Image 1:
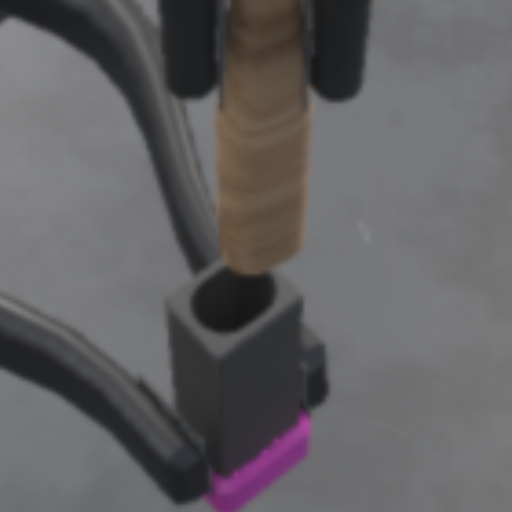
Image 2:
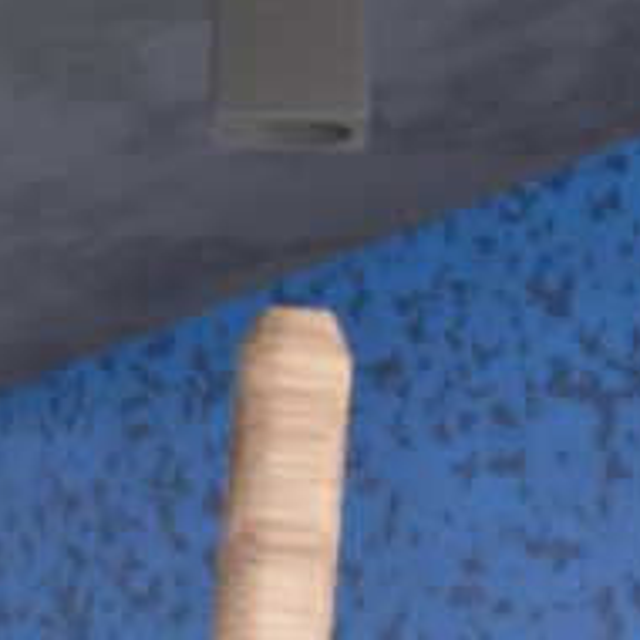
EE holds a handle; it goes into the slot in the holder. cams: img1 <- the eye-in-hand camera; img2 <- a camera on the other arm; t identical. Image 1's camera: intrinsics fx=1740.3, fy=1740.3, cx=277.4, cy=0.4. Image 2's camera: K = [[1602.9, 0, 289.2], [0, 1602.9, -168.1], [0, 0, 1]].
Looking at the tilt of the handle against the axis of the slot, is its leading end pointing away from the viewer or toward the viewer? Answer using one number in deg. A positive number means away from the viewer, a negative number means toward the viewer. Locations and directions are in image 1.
9
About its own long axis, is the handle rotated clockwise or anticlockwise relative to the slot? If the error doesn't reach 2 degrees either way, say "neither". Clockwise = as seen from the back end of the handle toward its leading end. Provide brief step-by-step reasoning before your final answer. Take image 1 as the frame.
Across its leading end, its midline runs from [238, 263] to [285, 243]
Matched to the slot, that would run from [242, 268] to [281, 238]
So it's rolled about 14° clockwise
Final answer: Clockwise
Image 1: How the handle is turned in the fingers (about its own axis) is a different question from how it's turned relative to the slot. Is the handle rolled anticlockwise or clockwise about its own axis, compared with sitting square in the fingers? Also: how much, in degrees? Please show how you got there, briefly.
Across its leading end, its midline runs from [238, 263] to [285, 243]
Square in the fingers, that would run from [236, 253] to [287, 253]
So it's rolled about 26° anticlockwise
Final answer: Anticlockwise, 26 degrees
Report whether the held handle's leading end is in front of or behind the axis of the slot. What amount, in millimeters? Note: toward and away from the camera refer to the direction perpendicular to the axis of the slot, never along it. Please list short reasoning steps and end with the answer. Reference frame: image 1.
Image 1: leading end at [262, 253], slot at [233, 296]
Image 2: leading end at [298, 310], slot at [289, 134]
Let g be the gap along the axis, d the offset away from image 1's camera, and s the offset to the right in image 1
s ≈ 3.8 mm
In image 1 it looks 5.2 mm out along the axis: 0.52 g + 0.86 d - 0.01 s = 5.2
In image 2 it looks 16.6 mm out along the axis: 0.96 g - 0.21 d + 0.17 s = 16.6
Solving: g = 15.9 mm, d = -3.5 mm
Final answer: In front, 3.5 mm
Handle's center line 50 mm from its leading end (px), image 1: [264, 54]
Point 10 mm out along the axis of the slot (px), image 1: [232, 256]
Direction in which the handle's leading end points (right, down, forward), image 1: [-0.01, 0.53, 0.85]
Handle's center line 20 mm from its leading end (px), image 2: [279, 536]
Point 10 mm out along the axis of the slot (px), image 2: [289, 237]
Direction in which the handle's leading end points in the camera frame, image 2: [0.09, -0.94, 0.32]
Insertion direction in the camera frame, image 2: [0.00, -0.90, 0.44]
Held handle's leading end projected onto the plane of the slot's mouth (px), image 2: [298, 147]
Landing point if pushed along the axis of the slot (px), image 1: [262, 318]
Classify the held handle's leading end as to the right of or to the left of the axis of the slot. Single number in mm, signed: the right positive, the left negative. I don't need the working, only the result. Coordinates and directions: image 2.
0.9
